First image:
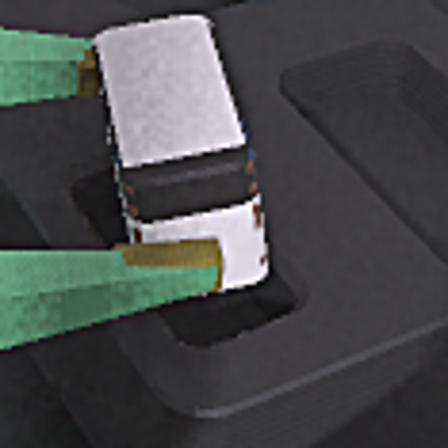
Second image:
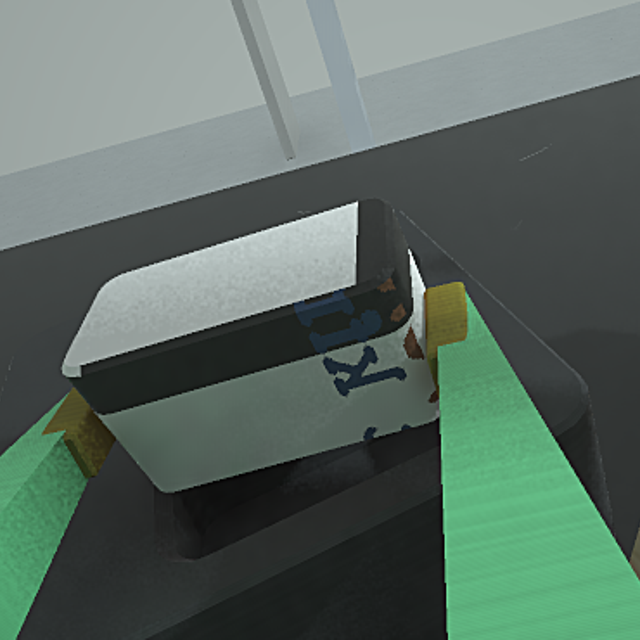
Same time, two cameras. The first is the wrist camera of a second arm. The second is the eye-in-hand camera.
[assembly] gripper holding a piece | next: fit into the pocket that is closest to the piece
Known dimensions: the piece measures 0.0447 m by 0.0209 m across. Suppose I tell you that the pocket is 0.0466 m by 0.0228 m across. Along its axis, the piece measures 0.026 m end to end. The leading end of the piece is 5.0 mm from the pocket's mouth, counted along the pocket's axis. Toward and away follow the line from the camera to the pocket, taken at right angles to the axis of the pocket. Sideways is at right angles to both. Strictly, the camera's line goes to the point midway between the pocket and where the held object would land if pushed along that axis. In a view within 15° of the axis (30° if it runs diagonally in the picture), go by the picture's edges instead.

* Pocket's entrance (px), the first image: [179, 235]
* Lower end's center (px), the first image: [186, 210]
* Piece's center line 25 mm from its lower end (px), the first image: [167, 94]
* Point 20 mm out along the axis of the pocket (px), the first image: [183, 148]
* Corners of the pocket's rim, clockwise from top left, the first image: [61, 175], [173, 139], [308, 299], [188, 345]
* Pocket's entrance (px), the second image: [320, 435]
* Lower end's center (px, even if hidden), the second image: [306, 405]
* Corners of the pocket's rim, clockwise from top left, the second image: [165, 456], [432, 340], [488, 411], [170, 561]
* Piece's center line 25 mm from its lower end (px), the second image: [232, 280]
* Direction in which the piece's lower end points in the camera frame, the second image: [0.29, 0.79, 0.53]
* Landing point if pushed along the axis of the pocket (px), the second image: [316, 431]
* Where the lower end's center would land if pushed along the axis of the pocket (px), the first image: [185, 231]

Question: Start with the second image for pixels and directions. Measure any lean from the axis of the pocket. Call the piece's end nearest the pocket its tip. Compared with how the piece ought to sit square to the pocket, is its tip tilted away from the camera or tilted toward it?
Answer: Away from the camera

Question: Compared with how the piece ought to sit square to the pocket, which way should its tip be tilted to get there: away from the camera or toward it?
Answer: Toward it

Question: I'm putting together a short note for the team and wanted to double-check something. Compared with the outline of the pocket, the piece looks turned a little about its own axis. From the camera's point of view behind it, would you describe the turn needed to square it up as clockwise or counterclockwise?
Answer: Counterclockwise

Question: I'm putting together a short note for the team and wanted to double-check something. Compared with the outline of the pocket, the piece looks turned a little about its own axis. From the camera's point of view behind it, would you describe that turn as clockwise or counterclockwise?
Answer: Clockwise

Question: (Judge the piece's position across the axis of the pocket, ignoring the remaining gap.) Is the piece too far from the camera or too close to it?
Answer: Too far from the camera, by 1.4 mm.

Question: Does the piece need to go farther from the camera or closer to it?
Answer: Closer to the camera, by 1.4 mm.

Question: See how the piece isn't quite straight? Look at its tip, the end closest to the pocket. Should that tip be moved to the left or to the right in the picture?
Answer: Left

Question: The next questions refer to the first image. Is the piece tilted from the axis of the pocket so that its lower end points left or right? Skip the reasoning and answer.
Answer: Right
